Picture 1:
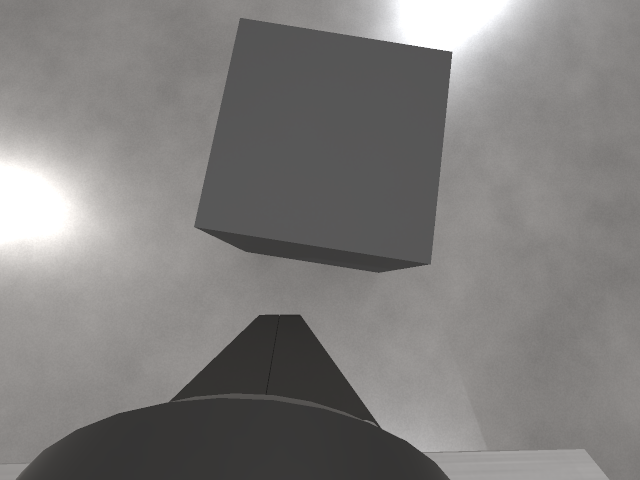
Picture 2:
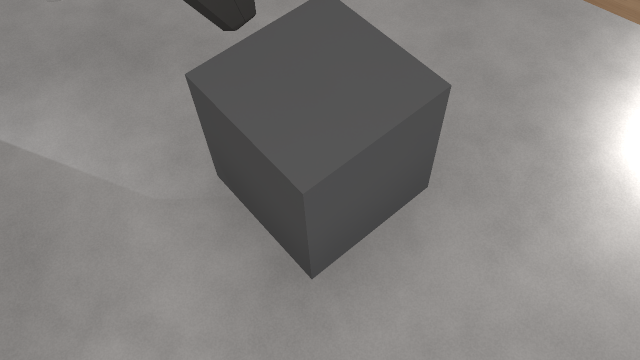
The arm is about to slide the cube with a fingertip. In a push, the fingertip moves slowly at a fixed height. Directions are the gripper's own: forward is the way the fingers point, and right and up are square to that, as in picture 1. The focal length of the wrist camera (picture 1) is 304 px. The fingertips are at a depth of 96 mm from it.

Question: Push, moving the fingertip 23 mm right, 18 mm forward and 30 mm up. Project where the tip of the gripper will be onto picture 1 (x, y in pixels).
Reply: (349, 216)

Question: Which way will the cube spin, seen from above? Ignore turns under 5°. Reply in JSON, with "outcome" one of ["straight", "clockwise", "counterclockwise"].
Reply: {"outcome": "counterclockwise"}
